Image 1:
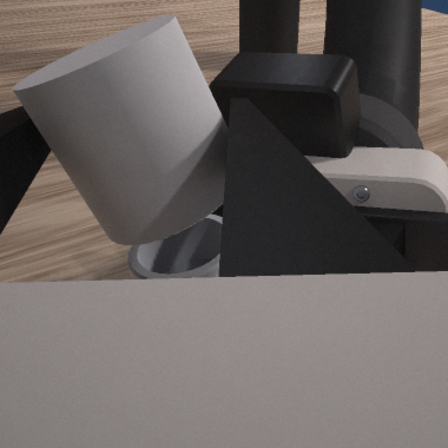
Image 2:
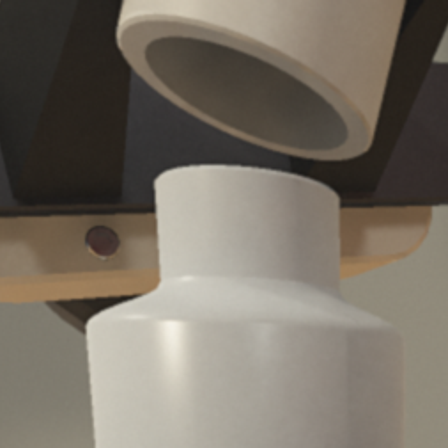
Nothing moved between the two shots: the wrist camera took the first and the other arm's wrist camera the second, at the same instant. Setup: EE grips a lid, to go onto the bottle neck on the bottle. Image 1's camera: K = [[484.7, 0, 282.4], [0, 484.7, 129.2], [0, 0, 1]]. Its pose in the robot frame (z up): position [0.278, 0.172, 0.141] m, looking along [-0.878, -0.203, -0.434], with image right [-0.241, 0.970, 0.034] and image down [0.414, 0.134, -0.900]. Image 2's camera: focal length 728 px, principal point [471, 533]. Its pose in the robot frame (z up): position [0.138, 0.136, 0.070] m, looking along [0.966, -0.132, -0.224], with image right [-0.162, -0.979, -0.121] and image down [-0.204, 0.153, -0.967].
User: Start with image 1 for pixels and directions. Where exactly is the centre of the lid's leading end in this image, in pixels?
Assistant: [177, 195]

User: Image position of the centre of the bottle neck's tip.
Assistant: [183, 243]

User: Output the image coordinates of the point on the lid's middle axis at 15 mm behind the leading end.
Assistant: [132, 114]

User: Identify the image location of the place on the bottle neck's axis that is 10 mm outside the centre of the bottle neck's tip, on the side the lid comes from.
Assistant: [170, 190]

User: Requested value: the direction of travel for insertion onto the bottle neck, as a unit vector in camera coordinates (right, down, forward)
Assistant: [0.11, 0.91, 0.40]

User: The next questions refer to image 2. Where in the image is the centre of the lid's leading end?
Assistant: [250, 100]

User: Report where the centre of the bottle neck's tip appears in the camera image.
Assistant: [250, 190]

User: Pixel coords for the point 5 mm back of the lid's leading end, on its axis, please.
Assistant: [262, 47]

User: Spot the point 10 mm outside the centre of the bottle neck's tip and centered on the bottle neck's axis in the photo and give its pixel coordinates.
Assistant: [246, 81]

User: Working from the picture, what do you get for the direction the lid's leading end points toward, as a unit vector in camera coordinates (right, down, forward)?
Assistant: [-0.25, 0.96, 0.09]

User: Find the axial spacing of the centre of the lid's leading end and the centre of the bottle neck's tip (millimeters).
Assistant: 7.5

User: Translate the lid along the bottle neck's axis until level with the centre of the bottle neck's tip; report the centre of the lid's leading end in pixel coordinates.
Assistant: [253, 184]

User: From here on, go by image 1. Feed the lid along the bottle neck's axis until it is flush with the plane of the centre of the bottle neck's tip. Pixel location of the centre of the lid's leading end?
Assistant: [185, 233]

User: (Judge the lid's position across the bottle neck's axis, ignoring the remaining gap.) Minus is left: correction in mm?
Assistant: -0.8 mm

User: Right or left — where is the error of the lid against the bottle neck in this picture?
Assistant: Right

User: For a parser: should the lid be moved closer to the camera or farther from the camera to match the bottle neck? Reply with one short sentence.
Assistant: It should be moved closer to the camera.

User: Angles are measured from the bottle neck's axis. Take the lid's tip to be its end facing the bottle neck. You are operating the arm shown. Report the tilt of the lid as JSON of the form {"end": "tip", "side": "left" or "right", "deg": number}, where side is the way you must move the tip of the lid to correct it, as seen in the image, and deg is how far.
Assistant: {"end": "tip", "side": "left", "deg": 14}

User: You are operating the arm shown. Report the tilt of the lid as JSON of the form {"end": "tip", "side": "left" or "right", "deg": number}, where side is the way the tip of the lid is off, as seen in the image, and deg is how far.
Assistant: {"end": "tip", "side": "right", "deg": 14}

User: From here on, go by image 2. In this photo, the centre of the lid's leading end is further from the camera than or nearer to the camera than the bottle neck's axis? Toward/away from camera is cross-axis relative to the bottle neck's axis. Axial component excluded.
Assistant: Nearer

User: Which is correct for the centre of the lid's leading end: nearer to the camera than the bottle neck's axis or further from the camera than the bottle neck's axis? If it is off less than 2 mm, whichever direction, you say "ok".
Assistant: Nearer
